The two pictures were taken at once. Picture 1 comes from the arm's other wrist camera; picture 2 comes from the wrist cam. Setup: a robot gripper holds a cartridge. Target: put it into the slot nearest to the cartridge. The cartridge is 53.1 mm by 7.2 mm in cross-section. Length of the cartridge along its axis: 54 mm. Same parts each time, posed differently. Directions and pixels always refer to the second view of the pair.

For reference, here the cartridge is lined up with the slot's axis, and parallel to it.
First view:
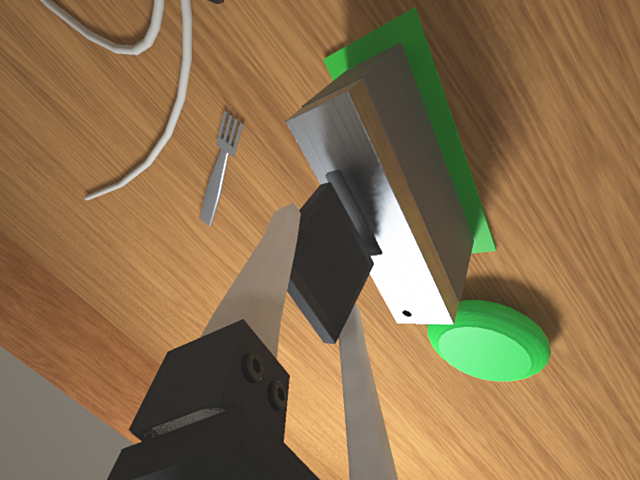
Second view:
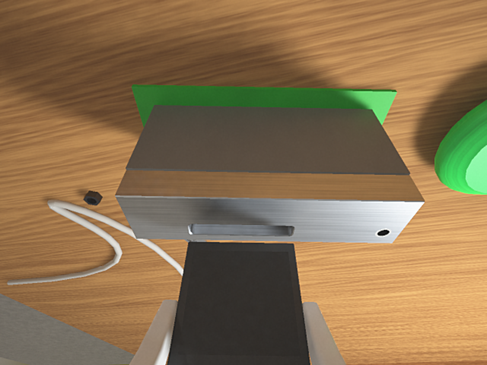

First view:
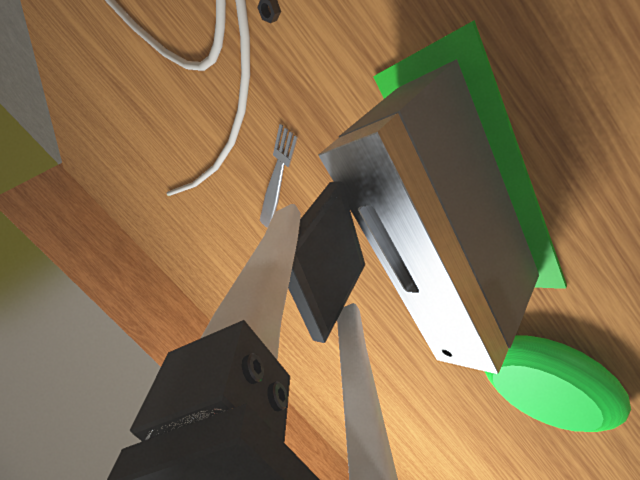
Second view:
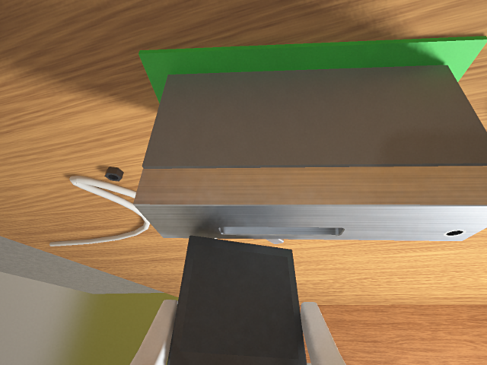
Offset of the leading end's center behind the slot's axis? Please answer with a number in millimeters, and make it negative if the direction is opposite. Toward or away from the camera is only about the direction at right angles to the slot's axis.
15.7

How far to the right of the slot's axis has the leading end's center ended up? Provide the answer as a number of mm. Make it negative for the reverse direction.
-18.8

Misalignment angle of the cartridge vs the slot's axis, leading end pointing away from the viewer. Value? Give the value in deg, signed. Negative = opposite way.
12

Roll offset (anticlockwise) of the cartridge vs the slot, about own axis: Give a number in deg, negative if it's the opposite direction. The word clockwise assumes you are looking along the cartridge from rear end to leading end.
-17

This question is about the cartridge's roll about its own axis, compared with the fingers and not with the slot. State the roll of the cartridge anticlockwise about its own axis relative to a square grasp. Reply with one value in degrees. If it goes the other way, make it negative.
-13
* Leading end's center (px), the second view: [241, 245]
